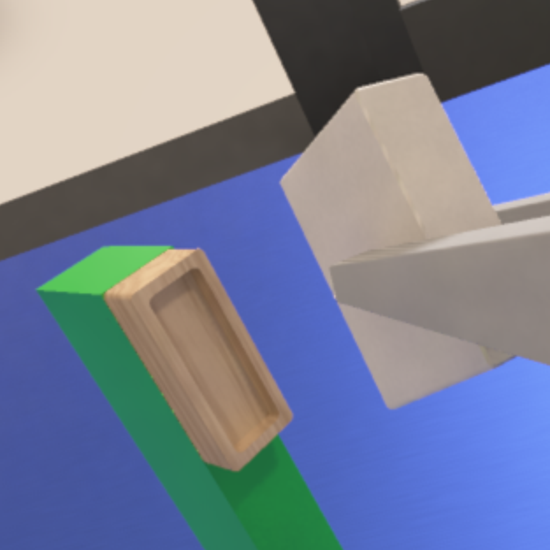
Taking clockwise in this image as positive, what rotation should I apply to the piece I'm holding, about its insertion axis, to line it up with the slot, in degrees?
-15°
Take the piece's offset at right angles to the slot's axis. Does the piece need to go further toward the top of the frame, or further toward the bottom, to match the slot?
Further toward the bottom
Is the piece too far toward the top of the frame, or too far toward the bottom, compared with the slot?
Too far toward the top
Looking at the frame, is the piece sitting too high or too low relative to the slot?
Too high
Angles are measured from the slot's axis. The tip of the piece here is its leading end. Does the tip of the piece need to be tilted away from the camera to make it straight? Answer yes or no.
no
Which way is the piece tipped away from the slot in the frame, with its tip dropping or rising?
dropping
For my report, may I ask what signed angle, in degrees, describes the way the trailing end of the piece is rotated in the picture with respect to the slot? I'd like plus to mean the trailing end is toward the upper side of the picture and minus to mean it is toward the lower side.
+17°
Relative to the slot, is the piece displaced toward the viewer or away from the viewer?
Toward the viewer
